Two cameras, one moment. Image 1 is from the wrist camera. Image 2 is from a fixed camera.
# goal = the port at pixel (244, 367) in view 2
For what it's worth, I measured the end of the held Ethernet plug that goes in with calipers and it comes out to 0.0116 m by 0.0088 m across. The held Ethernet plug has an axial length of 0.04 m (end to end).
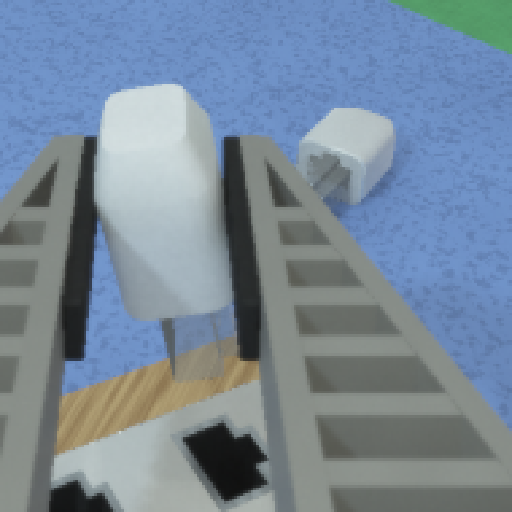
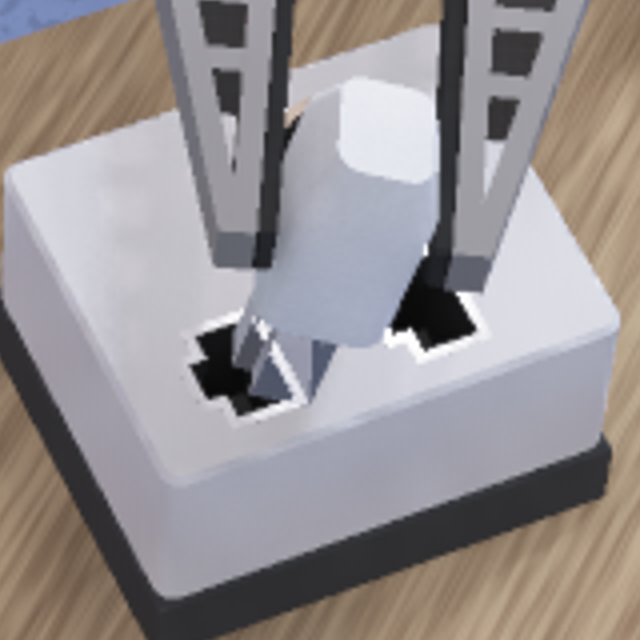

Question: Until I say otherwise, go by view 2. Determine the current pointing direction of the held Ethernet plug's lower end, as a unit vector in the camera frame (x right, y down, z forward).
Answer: [-0.26, 0.59, 0.76]
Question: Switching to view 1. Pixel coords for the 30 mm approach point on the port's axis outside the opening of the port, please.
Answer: [239, 286]
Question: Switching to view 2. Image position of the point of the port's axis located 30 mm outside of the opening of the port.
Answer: [256, 207]
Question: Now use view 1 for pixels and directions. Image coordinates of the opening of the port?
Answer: [224, 460]
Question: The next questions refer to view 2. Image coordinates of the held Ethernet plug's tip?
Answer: [281, 360]
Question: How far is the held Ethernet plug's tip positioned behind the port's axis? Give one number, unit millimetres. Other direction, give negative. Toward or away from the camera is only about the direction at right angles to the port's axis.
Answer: -8
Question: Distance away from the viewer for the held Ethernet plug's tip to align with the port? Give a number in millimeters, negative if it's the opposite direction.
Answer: 8
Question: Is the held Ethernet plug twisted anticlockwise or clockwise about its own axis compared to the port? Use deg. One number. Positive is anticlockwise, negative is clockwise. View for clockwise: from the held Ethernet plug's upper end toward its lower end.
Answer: -28
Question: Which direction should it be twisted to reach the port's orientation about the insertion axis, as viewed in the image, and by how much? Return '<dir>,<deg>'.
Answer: counterclockwise,28
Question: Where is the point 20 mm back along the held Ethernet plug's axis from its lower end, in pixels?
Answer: [333, 247]
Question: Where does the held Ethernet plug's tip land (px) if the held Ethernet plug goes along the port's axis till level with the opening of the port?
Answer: [276, 426]
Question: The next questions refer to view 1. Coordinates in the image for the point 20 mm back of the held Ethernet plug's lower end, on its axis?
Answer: [173, 238]
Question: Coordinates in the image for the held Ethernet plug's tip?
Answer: [198, 347]
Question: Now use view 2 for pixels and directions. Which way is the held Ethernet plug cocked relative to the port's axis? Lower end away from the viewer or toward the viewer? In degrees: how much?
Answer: 4° toward
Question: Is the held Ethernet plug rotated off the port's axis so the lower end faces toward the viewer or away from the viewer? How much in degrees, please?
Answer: 4° toward
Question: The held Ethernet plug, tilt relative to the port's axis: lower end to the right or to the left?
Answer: left
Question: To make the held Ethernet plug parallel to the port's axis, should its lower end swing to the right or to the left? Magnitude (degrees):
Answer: 13° right
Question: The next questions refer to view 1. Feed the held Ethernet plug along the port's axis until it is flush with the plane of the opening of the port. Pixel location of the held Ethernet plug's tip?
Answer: [193, 416]
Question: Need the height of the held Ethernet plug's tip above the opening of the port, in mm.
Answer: 13
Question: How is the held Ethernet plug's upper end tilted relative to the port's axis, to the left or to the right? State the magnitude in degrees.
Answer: 12° left
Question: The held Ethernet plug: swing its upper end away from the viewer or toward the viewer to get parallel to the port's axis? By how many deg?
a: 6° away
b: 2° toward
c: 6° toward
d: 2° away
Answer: a
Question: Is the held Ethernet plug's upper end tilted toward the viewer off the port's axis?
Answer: yes
